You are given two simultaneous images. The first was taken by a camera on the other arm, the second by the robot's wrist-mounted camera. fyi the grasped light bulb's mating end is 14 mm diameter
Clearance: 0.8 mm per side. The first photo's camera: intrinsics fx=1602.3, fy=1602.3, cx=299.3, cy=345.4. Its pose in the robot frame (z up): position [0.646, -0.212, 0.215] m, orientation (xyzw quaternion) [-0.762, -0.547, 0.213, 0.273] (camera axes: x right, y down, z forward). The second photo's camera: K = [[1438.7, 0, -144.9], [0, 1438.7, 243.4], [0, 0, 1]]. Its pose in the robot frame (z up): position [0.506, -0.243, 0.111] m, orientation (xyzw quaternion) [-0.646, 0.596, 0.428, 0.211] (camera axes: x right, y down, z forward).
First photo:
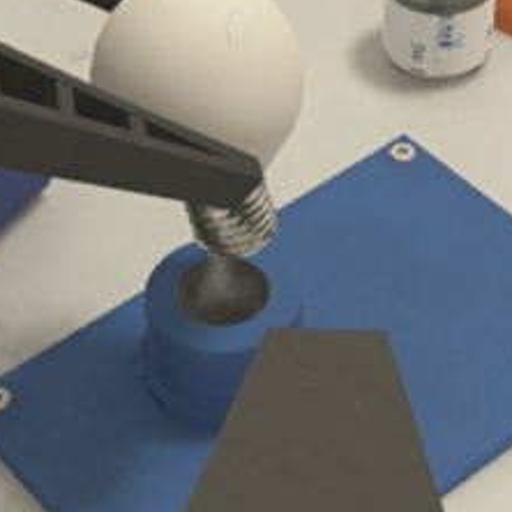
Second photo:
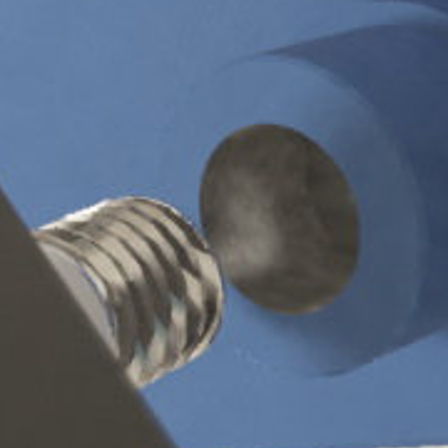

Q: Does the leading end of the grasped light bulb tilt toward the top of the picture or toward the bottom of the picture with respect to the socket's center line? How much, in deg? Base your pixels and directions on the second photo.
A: 4° up
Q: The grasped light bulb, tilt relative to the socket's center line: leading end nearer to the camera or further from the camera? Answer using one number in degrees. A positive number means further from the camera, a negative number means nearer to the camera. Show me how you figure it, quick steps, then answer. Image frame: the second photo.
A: If it were straight, the grasped light bulb would be seen about 46° from end-on
It's seen about 41° from end-on
Its back end leans 46 - 41 = 5° nearer to the camera, so its leading end points further from the camera
Final answer: 5
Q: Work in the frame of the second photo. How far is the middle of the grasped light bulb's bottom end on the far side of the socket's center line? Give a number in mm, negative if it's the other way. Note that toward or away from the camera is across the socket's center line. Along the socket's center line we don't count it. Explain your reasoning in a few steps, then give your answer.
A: The second photo: leading end at x=153, y=277, socket at x=275, y=220
The first photo: leading end at x=235, y=230, socket at x=222, y=291
Let g be the gap along the axis, d the offset away from the second photo's camera, and s the offset downward in the second photo
s ≈ 1.0 mm
In the second photo it looks 10.1 mm out along the axis: 0.66 g + 0.75 d = 10.1
In the first photo it looks 2.9 mm across the axis (right is positive): 0.77 d - 0.63 s = 2.9
Solving: g = 10.1 mm, d = 4.6 mm
Final answer: 4.6
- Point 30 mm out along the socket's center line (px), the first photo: x=210, y=155
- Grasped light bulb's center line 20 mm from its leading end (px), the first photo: x=213, y=140
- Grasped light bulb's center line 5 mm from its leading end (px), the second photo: x=113, y=296
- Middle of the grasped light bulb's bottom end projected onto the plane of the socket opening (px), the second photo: x=238, y=246
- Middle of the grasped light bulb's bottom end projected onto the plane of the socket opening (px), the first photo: x=239, y=272
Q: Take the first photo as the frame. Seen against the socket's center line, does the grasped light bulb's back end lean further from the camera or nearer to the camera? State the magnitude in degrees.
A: 1° nearer
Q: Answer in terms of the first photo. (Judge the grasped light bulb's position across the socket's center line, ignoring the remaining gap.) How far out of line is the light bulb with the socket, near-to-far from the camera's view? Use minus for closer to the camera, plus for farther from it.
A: +3.7 mm
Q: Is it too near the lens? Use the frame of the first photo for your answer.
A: No
